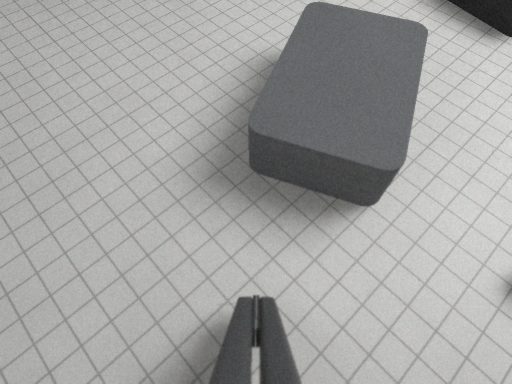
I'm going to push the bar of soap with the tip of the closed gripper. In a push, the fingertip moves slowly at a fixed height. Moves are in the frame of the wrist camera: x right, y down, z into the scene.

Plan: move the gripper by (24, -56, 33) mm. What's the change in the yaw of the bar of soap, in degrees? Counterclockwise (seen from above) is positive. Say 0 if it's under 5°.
0
